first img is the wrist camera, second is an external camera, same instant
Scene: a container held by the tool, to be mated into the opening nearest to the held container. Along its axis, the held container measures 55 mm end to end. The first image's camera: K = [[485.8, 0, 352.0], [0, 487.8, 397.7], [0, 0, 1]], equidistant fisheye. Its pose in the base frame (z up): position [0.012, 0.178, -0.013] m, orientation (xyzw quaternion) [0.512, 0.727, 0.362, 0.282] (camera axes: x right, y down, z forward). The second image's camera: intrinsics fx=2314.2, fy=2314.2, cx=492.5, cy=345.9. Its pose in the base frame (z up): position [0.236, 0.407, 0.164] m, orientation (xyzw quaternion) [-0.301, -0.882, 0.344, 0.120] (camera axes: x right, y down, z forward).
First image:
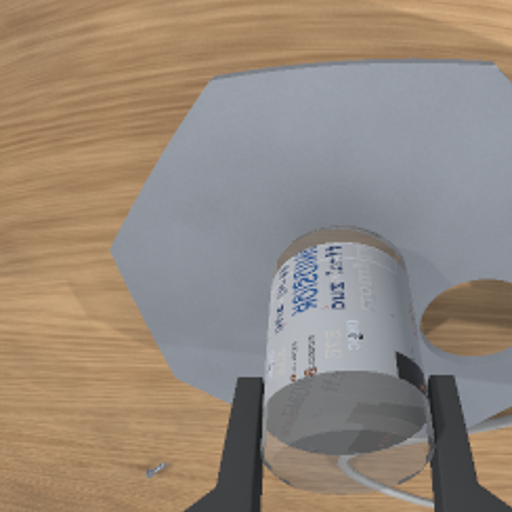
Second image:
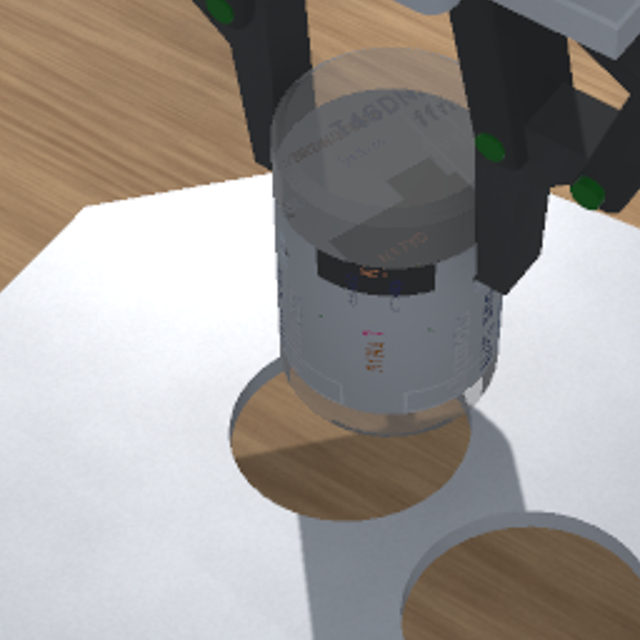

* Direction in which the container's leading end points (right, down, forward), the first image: [-0.05, -0.85, 0.53]

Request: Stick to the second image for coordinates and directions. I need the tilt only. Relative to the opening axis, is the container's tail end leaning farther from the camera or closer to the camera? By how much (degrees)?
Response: 6° closer

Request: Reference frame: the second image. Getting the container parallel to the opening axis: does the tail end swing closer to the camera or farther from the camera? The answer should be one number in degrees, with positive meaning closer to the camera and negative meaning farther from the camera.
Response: -6
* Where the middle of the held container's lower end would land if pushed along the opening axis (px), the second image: (390, 386)

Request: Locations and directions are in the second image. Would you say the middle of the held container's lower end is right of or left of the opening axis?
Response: Right

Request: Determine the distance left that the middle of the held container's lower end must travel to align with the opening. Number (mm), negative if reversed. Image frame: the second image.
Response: +6.9

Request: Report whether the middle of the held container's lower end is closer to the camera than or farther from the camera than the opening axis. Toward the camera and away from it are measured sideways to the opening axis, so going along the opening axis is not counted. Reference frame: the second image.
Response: Farther

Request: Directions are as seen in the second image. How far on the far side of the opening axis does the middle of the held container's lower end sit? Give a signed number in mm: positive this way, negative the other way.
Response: +8.0
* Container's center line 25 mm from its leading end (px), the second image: (391, 257)
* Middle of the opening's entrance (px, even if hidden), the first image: (340, 284)
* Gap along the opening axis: 7.7 mm
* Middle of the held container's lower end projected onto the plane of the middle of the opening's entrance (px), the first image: (341, 255)
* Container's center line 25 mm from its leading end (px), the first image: (343, 347)
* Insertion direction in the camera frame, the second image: [0.00, 0.68, 0.74]
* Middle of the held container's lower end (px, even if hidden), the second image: (389, 355)
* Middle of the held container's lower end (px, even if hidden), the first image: (339, 273)

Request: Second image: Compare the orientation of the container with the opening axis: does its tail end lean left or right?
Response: Right

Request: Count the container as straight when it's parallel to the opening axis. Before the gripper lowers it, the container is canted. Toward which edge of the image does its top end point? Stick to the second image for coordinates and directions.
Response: Right
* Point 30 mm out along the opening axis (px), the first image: (333, 364)
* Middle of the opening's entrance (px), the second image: (350, 426)
